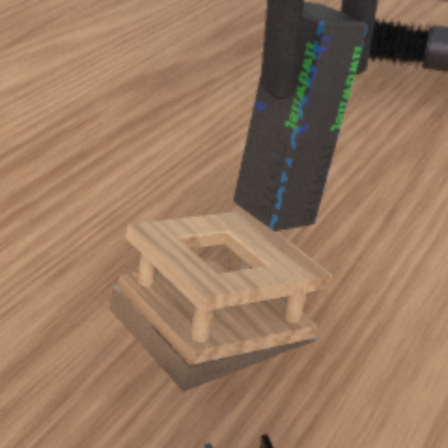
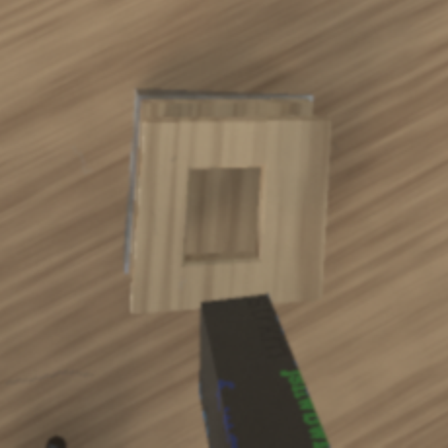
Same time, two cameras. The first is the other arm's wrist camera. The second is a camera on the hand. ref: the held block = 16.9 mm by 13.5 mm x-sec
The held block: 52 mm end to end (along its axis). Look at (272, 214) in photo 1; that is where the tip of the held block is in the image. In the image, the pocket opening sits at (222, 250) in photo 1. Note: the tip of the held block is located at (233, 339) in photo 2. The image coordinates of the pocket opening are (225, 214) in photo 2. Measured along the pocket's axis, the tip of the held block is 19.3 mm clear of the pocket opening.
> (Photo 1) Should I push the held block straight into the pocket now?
Not yet. Roll the held block 3° clockwise, as seen from its tail end. Shift the held block 10.7 mm left and 12.5 mm away from the camera. Then guide it straight in.
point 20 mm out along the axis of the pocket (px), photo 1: (237, 185)
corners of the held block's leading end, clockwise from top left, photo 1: (236, 204), (271, 199), (309, 225), (274, 231)
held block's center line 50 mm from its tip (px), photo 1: (320, 19)
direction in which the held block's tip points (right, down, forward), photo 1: [-0.17, 0.87, 0.47]
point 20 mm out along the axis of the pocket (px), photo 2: (240, 254)
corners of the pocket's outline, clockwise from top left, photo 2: (190, 169), (265, 167), (259, 259), (184, 263)
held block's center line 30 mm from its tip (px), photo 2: (263, 445)
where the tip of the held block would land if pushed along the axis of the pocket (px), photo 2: (219, 291)
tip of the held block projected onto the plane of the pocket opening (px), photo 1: (257, 280)
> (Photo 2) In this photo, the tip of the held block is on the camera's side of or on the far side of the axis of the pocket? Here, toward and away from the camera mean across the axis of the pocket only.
far side
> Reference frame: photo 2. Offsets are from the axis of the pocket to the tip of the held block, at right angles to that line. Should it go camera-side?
Yes.
